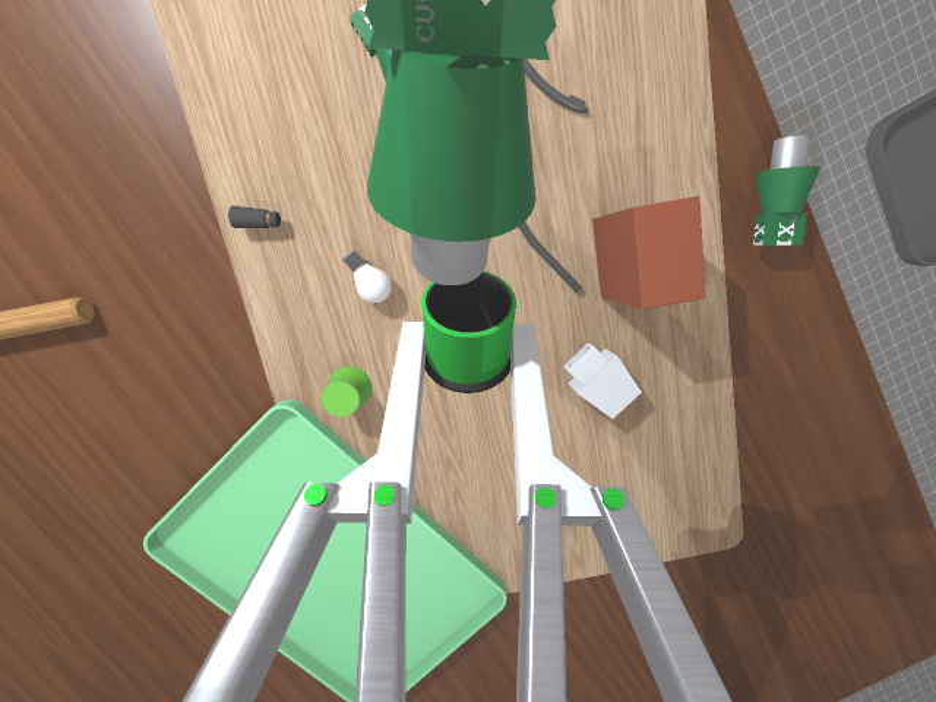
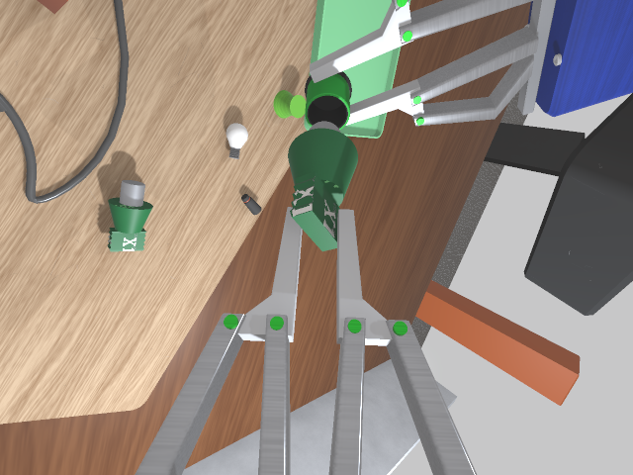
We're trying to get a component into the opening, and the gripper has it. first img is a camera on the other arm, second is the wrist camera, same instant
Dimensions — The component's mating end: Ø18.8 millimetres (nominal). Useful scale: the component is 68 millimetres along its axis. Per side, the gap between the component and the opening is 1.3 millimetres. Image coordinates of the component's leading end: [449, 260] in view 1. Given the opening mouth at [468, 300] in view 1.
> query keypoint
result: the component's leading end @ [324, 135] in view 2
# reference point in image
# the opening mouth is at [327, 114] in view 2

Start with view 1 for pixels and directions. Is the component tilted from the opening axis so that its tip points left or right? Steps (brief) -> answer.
Tip at [449, 260]
50 mm back along its center line: [460, 19]
If it were straight, that would be at [441, 17]
The difference has a component of 19.2 px right
At about 6.23 px/mm, that's 19.2 / 6.23 = 3.1 mm
Its back end leans asin(3.1 / 50) = 4° that way, so its tip points left
Answer: Left

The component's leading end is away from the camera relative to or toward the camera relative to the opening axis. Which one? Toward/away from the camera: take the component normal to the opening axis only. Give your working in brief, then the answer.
View 1: tip at [449, 260], opening at [468, 300]
View 2: tip at [324, 135], opening at [327, 114]
Let g be the gap along the axis, d the offset away from view 1's camera, and s the offset to the right in view 1
s ≈ -4.9 mm
In view 1 it looks 9.8 mm out along the axis: 0.71 g + 0.71 d + 0.02 s = 9.8
In view 2 it looks -1.3 mm across the axis (right is positive): -0.9 d - 0.43 s = -1.3
Solving: g = 10.2 mm, d = 3.8 mm
Answer: Away
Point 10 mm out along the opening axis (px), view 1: [469, 271]
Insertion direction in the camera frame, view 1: [-0.02, 0.62, 0.78]
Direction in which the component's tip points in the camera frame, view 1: [-0.08, 0.61, 0.78]
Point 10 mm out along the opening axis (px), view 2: [327, 126]
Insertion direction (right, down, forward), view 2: [0.03, -0.84, 0.54]
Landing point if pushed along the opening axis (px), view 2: [324, 124]
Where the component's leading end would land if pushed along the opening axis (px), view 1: [450, 290]

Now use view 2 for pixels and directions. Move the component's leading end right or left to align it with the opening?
Right

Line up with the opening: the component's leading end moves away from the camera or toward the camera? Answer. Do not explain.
Toward

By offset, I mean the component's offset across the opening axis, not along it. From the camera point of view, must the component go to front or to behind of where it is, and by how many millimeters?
To front, 6.1 mm
